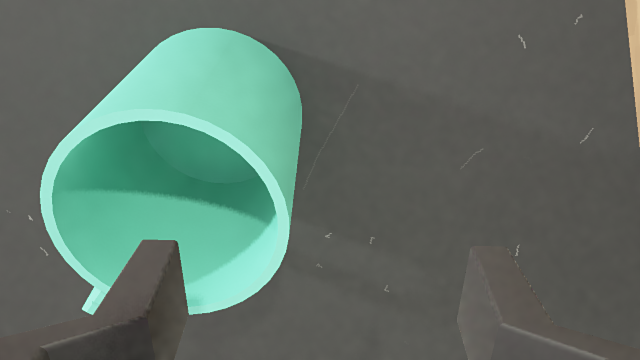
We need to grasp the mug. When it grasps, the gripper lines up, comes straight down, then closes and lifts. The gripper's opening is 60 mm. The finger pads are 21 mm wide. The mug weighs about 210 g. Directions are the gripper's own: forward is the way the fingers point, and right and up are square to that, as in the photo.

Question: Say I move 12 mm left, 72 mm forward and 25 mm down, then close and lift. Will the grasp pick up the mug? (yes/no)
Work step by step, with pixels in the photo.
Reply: Open fingertips: [206, 197] and [375, 201]
Their height above the table: 65 mm
Way in: clear.
The fingers overlap it by 24 mm from their tips.
Width at the pads: 6 mm
Once gripped, the pads press on it about 5° from head-on.
Weight: about 210 g
Center of mass: [192, 161], 40 mm horizontally from the middle of where it's gripped
The pads can hold that.
Answer: yes

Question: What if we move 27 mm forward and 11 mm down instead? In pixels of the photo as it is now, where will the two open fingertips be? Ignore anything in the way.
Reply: [212, 243] and [435, 247]

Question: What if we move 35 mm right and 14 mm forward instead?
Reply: [344, 243] and [598, 248]

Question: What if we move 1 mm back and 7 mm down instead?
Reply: [184, 306] and [458, 312]

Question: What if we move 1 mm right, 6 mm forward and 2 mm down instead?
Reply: [194, 271] and [459, 276]

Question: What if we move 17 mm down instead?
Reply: [192, 336] and [452, 341]

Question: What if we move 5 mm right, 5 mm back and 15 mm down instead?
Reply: [210, 347] and [481, 353]
